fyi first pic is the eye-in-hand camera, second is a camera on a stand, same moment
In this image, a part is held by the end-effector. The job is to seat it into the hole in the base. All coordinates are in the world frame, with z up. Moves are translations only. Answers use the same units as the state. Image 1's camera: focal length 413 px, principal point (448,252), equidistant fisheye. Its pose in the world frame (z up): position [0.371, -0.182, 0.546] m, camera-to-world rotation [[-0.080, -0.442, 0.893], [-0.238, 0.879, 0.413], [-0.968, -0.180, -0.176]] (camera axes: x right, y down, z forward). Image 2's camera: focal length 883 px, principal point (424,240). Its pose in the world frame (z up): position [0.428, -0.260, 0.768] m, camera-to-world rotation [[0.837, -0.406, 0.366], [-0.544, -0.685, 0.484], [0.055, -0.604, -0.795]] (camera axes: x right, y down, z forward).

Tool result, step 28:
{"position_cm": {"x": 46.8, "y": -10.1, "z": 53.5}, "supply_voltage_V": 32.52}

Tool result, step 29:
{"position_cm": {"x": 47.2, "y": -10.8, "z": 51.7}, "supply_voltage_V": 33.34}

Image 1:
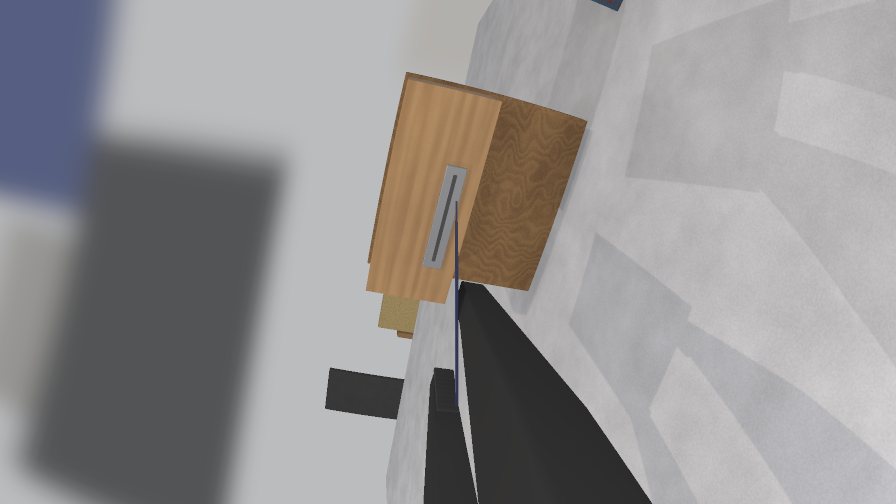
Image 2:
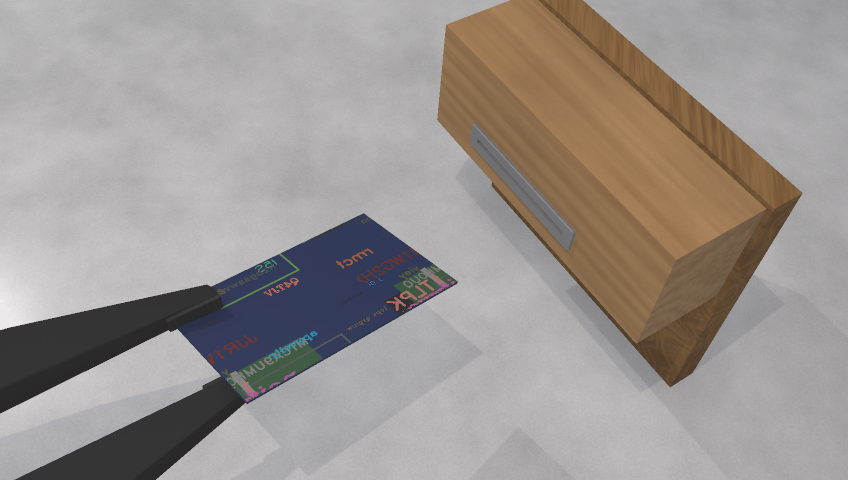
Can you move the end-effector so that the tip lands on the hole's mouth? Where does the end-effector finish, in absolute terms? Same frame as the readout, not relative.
{"x": 52.4, "y": -10.6, "z": 51.9}
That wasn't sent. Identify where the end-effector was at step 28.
{"x": 46.8, "y": -10.1, "z": 53.5}
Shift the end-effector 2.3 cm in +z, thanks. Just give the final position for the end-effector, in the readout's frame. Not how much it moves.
{"x": 47.2, "y": -10.8, "z": 54.0}
